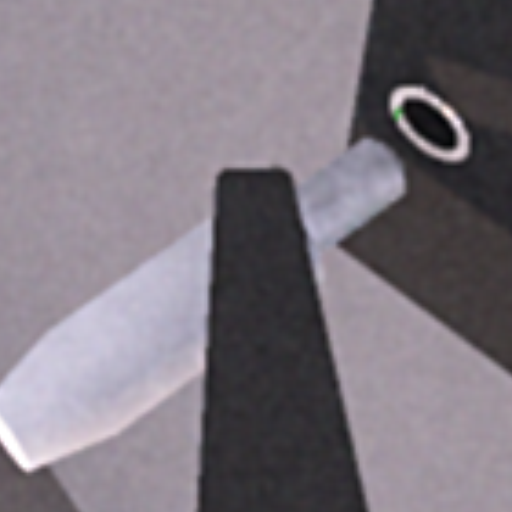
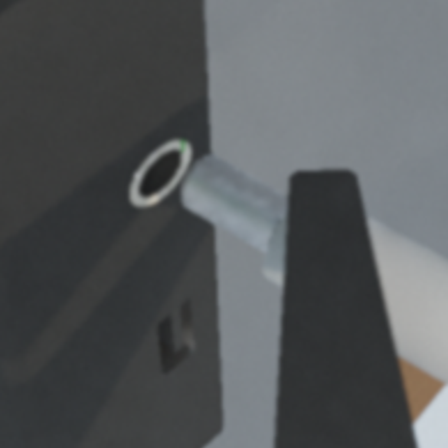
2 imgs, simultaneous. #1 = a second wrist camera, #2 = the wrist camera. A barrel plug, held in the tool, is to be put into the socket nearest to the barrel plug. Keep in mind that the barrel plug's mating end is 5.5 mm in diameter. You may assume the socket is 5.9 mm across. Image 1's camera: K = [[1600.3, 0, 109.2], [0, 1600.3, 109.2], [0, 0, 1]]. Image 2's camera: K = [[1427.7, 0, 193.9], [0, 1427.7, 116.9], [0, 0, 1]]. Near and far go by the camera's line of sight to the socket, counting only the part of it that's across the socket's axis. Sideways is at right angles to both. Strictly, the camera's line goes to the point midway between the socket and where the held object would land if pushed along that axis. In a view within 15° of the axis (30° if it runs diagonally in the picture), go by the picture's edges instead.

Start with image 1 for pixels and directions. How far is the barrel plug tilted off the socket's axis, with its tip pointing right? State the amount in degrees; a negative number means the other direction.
10
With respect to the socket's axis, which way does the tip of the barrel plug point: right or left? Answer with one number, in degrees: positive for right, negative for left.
10
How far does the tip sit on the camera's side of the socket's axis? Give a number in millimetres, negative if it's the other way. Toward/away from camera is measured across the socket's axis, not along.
-2.5
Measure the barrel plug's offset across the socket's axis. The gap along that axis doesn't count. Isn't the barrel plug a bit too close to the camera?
No
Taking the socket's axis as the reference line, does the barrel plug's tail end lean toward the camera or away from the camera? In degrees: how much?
Away, 4°
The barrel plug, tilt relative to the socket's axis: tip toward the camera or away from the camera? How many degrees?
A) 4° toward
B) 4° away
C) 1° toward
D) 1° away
A
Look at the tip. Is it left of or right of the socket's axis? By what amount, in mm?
Left, 0.3 mm
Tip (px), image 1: (389, 161)
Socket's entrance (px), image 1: (429, 123)
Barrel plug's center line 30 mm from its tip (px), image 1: (94, 373)
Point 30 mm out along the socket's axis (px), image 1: (187, 381)
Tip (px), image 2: (193, 177)
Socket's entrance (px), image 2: (160, 173)
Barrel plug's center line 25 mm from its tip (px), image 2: (428, 310)
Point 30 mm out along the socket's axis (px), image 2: (396, 378)
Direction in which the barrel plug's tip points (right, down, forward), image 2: [-0.81, -0.44, 0.40]
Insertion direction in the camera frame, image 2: [-0.68, -0.57, 0.46]
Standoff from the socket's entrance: 3.8 mm
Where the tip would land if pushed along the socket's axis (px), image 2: (166, 153)
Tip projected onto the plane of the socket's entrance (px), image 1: (417, 132)
